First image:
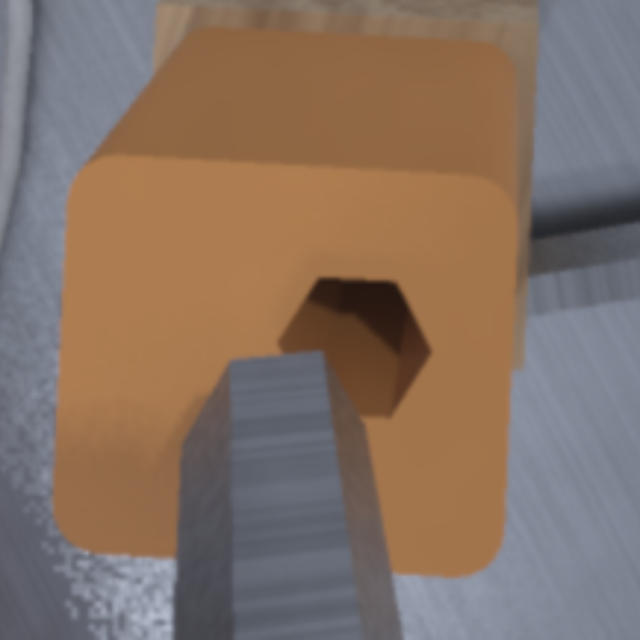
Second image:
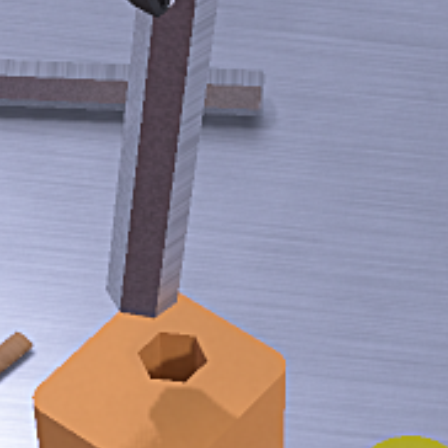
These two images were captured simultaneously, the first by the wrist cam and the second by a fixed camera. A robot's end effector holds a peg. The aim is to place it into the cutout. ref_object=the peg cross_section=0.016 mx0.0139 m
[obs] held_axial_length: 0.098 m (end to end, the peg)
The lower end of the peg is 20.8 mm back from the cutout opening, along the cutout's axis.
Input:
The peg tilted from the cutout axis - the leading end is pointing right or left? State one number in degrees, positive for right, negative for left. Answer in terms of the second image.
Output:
-8
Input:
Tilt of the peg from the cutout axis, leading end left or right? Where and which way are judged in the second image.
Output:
Left
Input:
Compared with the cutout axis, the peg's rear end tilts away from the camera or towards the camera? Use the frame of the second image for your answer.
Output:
Away
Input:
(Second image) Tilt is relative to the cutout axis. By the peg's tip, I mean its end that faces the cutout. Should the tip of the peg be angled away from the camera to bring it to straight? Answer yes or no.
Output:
yes
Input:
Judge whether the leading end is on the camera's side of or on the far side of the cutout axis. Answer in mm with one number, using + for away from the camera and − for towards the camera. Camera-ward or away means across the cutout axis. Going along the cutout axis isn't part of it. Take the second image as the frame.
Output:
-0.6
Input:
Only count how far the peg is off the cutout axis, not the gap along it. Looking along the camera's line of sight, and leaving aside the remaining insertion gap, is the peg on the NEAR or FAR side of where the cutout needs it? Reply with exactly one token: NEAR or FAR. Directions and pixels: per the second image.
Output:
NEAR
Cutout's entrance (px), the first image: (354, 347)
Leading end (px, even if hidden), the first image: (274, 427)
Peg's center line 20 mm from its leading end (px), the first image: (285, 595)
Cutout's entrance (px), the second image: (172, 357)
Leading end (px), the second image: (141, 300)
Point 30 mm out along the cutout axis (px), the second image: (169, 269)
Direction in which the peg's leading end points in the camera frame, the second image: [-0.18, 0.69, 0.70]
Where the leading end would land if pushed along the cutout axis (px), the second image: (144, 360)
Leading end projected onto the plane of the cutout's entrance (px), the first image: (311, 301)
